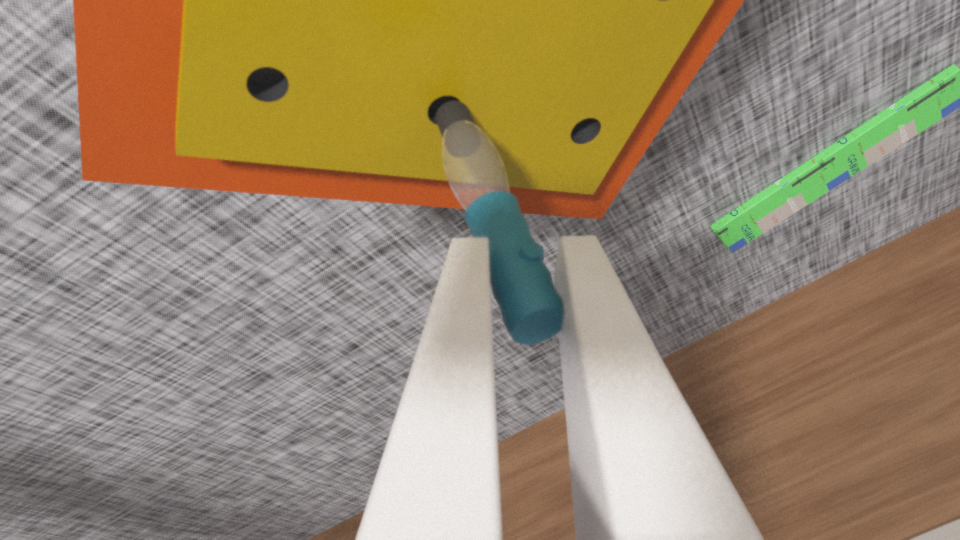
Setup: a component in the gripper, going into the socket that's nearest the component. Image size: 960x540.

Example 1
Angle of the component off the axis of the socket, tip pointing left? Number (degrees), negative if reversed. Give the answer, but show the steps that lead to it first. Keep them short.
Tip at (451, 114)
30 mm back along its center line: (504, 241)
If it were straight, that would be at (505, 241)
The difference has a component of 1.4 px left
At about 7.03 px/mm, that's 1.4 / 7.03 = 0.2 mm
Its back end leans asin(0.2 / 30) = 0° that way
Answer: 0
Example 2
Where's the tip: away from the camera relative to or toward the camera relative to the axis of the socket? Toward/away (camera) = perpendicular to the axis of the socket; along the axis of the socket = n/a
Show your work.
Tip at (451, 114), socket at (444, 110)
Gap along the axis ≈ 0.2 mm
Pushed straight in, it lands at (451, 113)
Its miss has a component of 5.5 px away from the camera
Scale that way ≈ 4.69 px/mm
Offset = 5.5 / 4.69 = 1.2 mm
Answer: Away
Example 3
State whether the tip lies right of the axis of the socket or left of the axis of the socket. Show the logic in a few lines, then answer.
Tip at (451, 114), socket at (444, 110)
Gap along the axis ≈ 0.2 mm
Pushed straight in, it lands at (451, 113)
Its miss has a component of 5.0 px right
Scale that way ≈ 5.92 px/mm
Offset = 5.0 / 5.92 = 0.8 mm
Answer: Right
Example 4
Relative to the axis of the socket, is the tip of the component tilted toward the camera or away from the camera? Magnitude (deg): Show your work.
If it were straight, the component would be seen about 40° from end-on
It's seen about 40° from end-on
Its back end leans 40 - 40 = 0°
Answer: 0°
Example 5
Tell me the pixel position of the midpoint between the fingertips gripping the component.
(522, 258)
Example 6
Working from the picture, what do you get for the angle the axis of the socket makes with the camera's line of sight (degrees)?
39
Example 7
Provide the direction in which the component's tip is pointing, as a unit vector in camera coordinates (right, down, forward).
[-0.27, -0.75, 0.61]
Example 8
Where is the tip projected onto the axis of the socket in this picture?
(445, 111)
